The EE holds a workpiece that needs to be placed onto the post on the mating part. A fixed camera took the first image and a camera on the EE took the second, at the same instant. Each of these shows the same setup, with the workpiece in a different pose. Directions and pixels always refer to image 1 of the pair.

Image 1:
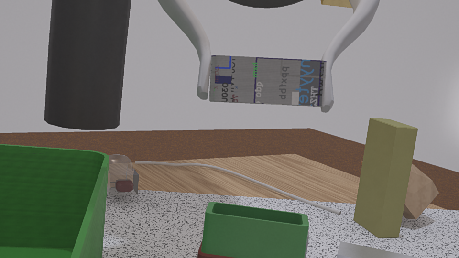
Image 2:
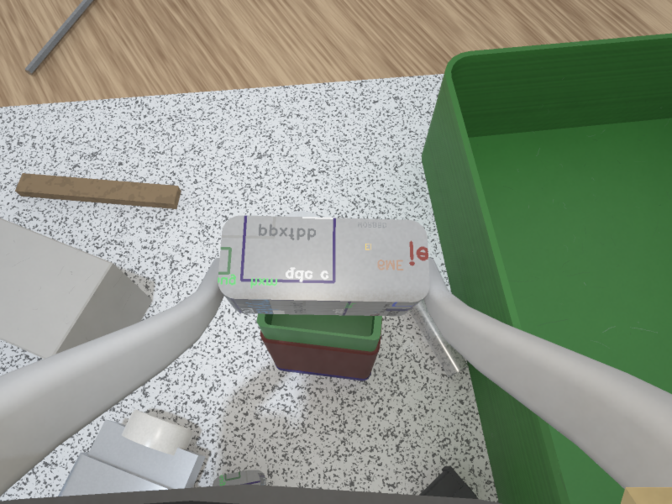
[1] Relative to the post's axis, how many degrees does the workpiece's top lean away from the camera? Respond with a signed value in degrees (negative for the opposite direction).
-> 6

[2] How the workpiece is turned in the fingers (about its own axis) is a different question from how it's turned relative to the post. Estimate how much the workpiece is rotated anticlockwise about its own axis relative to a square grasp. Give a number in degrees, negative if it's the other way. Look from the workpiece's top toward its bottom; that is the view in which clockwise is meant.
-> 0

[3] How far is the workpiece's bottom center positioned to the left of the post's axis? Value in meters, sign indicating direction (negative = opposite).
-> 0.0021

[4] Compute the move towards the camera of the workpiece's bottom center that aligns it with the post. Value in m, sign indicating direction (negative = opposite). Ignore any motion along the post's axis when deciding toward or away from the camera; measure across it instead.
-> 0.0044

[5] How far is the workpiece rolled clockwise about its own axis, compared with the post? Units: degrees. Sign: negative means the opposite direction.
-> -7

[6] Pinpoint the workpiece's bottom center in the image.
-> [265, 104]

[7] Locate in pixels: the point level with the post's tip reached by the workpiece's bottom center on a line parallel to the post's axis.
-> [252, 209]

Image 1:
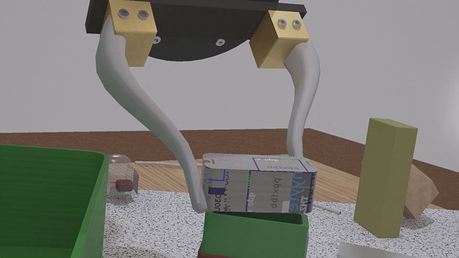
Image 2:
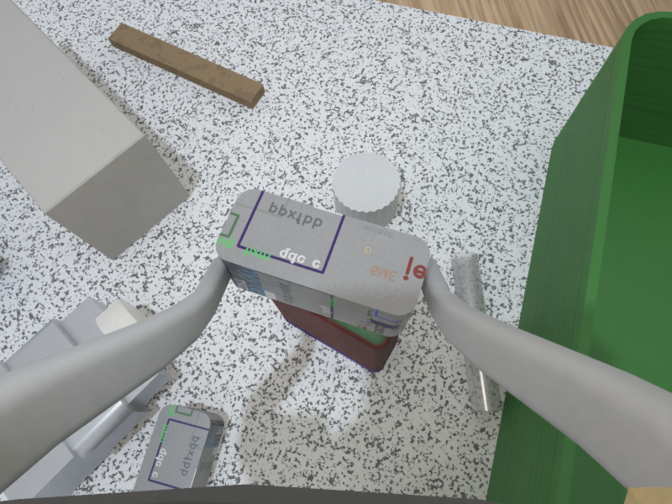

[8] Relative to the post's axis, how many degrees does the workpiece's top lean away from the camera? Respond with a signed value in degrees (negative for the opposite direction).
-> -5

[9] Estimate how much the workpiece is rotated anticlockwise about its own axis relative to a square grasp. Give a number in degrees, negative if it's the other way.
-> -19

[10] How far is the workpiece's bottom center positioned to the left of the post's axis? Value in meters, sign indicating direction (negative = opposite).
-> 0.0013

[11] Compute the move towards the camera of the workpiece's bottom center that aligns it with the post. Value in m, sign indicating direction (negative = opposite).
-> 0.0024

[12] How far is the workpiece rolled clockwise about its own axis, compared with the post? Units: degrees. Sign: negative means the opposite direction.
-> -12

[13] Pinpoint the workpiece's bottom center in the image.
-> [255, 203]

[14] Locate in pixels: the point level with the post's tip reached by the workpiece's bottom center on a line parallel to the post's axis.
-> [254, 210]

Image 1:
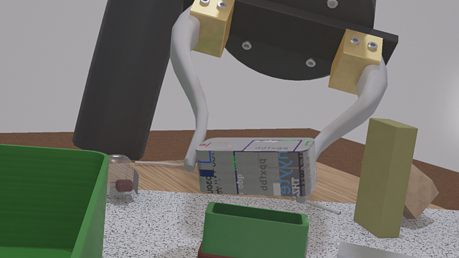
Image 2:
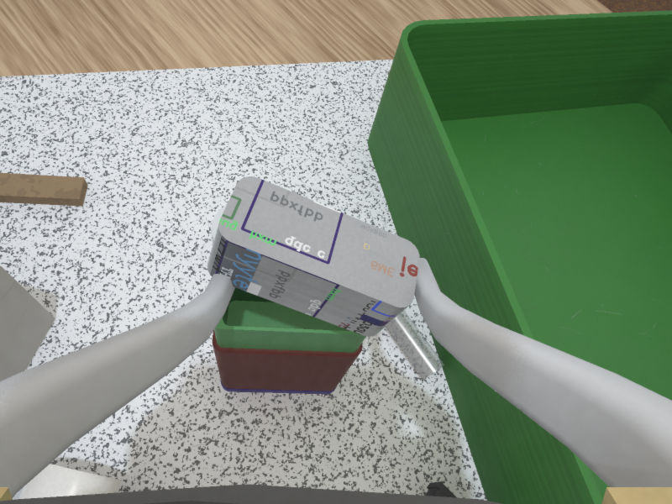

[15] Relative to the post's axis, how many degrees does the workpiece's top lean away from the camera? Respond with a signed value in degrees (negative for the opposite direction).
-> -4

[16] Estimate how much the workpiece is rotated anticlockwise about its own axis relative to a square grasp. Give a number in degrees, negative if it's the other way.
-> -13

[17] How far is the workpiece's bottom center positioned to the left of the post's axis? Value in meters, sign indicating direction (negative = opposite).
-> 0.0010

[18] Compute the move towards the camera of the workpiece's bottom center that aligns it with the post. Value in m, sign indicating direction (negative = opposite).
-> -0.0025

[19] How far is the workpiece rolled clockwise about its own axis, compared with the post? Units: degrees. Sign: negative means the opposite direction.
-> 15

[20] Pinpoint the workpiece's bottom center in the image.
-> [258, 186]

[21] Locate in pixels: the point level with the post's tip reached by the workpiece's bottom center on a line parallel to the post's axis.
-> [254, 215]

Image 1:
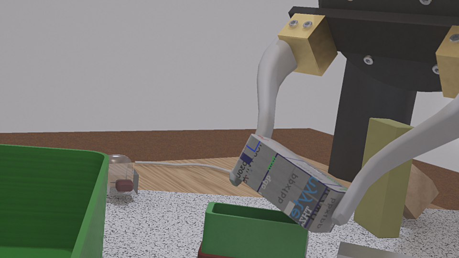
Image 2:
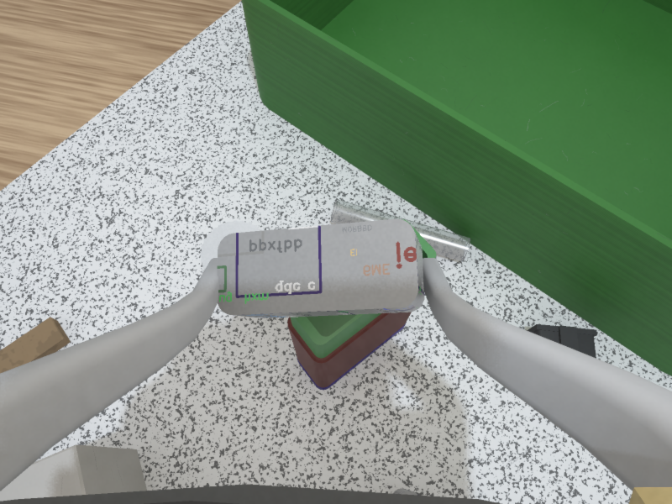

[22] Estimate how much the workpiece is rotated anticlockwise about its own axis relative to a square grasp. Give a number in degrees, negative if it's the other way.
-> 2

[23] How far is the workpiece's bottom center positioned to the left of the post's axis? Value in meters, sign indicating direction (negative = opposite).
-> -0.0076

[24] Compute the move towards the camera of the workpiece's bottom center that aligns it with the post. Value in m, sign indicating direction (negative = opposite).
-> -0.0027

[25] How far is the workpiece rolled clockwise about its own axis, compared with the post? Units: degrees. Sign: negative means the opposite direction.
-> 38

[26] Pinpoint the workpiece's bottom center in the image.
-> [279, 200]

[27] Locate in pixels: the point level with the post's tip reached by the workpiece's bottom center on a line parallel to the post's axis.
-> [277, 218]
